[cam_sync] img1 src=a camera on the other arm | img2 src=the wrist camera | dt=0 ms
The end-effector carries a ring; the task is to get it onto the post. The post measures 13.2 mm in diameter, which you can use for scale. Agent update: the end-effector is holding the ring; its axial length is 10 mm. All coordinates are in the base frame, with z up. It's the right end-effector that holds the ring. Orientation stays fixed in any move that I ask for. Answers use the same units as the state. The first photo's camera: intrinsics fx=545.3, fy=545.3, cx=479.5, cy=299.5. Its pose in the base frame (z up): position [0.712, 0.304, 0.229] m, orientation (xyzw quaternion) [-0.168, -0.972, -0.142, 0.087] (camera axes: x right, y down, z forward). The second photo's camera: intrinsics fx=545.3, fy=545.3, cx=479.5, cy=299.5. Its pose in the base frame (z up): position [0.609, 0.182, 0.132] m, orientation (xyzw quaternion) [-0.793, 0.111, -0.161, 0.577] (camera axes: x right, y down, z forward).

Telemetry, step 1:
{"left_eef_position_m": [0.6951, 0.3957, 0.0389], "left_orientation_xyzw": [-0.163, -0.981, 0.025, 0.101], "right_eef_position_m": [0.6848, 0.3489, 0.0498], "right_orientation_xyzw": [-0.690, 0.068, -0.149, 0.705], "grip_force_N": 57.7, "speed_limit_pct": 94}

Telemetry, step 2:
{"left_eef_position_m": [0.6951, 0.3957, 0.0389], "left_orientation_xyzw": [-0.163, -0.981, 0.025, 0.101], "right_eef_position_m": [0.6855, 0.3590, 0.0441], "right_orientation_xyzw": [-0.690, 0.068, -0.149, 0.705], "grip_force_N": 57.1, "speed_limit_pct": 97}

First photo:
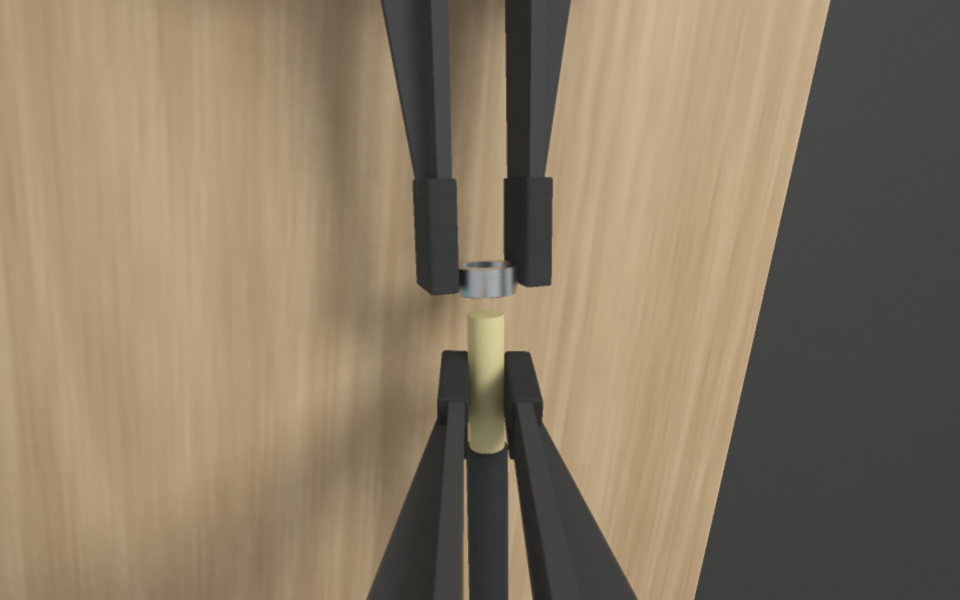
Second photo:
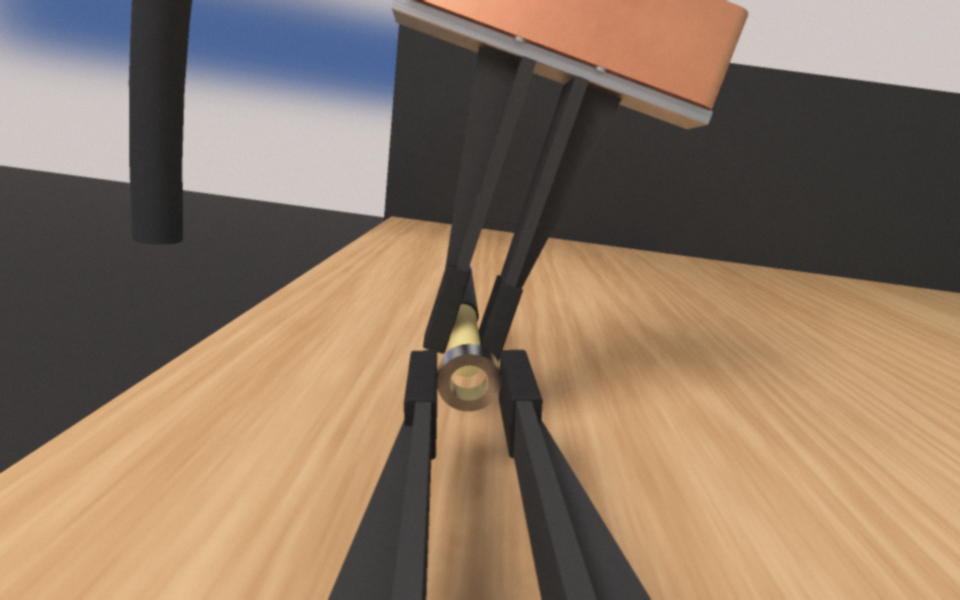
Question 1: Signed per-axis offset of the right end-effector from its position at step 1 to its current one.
[0.0007, 0.0101, -0.0057]
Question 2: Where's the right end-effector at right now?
[0.6855, 0.3590, 0.0441]
